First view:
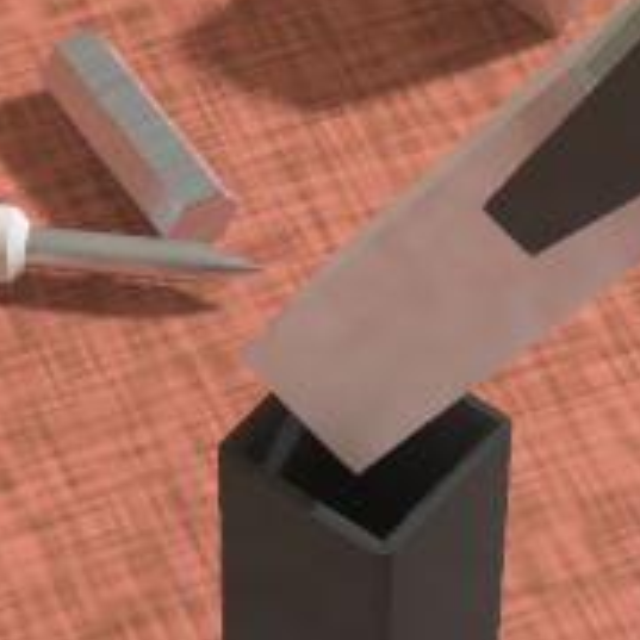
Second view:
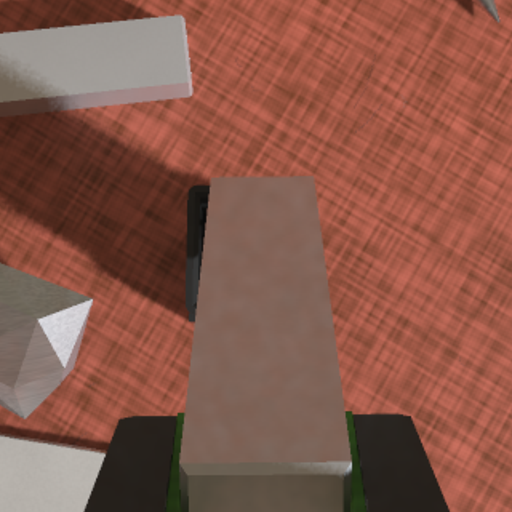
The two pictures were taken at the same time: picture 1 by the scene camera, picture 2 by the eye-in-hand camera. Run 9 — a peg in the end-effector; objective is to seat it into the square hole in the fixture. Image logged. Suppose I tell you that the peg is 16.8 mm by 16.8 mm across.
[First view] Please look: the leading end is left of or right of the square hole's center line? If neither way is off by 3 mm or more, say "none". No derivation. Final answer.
none
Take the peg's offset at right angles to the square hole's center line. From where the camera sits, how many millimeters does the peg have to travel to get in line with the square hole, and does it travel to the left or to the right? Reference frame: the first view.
2.3 mm, to the right
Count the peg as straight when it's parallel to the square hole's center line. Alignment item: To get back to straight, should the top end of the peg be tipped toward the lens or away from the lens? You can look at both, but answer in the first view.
The top end should be tipped 19° away from the lens.
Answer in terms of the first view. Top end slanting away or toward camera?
toward
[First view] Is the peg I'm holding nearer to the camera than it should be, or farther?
It's farther than it should be.
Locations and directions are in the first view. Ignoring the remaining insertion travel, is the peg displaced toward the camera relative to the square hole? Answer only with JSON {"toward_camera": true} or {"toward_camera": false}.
{"toward_camera": false}
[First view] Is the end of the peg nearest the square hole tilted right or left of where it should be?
left
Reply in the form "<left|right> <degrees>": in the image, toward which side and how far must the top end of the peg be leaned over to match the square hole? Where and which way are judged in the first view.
left 22
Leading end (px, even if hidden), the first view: x=343, y=363
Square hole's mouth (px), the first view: x=365, y=436
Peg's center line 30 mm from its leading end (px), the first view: x=463, y=266
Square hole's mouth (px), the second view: x=250, y=249
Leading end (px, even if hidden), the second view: x=262, y=221
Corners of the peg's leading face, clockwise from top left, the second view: x=216, y=180, x=308, y=179, x=307, y=262, x=218, y=263
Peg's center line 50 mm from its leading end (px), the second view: x=264, y=380
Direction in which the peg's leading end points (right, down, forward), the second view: [0.00, -0.37, 0.93]
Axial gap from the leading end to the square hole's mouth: 6.7 mm
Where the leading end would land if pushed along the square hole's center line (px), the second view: x=261, y=225
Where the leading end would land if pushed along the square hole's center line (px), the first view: x=343, y=405
